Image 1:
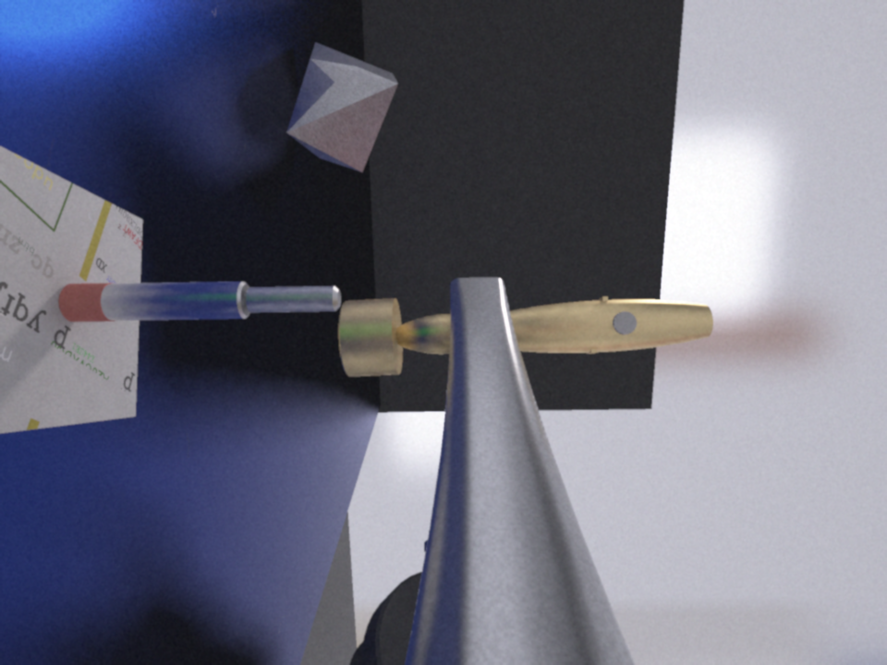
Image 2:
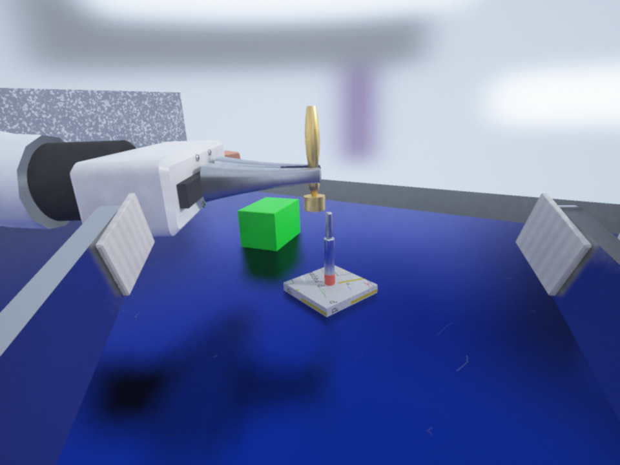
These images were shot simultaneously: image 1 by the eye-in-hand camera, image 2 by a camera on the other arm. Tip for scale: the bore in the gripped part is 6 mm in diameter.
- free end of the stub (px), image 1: [339, 298]
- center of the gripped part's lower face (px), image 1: [347, 338]
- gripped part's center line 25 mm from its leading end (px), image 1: [462, 333]
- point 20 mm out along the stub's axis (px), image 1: [426, 297]
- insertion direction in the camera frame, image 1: [-1.00, 0.02, 0.02]
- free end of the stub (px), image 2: [328, 212]
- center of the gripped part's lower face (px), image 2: [314, 209]
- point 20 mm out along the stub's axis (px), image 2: [328, 187]
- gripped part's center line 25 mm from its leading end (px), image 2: [313, 177]
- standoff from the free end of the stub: 2.9 mm
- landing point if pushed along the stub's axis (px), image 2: [314, 213]
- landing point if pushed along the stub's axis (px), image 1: [334, 338]
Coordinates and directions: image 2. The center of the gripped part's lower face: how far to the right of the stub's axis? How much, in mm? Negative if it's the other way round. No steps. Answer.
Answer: -10.8
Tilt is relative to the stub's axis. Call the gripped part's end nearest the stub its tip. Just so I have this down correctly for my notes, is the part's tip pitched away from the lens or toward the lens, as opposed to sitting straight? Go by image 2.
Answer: Toward
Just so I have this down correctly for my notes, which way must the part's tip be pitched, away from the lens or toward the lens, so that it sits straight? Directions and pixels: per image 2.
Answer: Away
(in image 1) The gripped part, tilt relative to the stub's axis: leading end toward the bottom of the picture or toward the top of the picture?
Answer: down
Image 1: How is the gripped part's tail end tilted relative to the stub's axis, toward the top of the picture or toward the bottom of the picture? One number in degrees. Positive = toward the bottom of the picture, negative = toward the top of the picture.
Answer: -2
